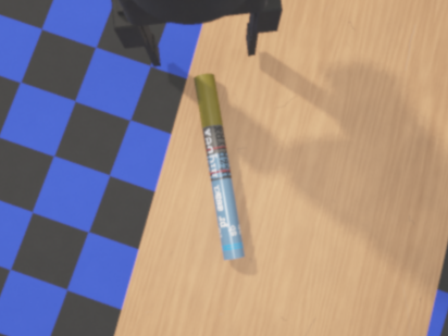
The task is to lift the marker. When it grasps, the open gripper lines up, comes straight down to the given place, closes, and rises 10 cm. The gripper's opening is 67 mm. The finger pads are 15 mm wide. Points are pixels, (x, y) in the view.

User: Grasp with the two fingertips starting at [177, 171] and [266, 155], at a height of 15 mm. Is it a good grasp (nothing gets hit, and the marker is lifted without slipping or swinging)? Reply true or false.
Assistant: false
